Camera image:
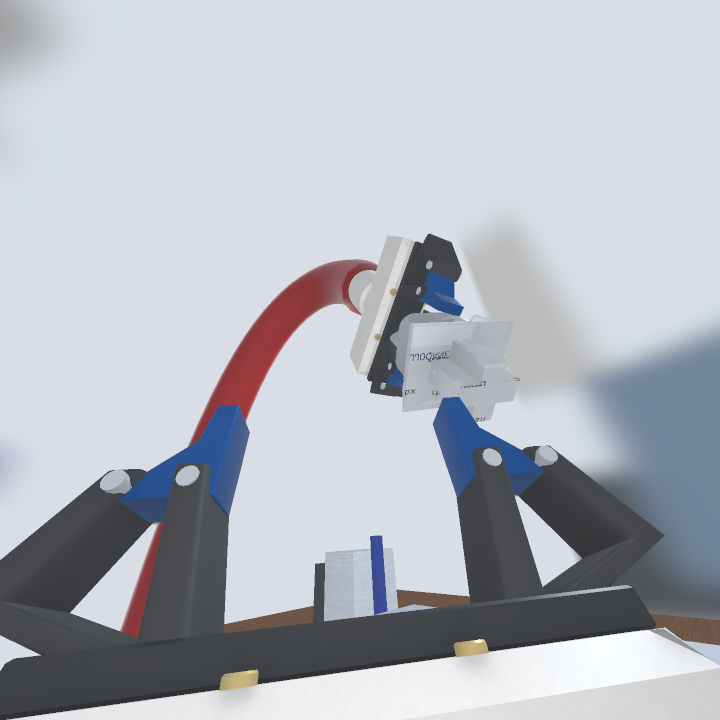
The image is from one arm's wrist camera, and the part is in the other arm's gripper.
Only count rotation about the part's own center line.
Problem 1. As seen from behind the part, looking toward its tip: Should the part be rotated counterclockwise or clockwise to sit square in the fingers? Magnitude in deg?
counterclockwise, 15.8°
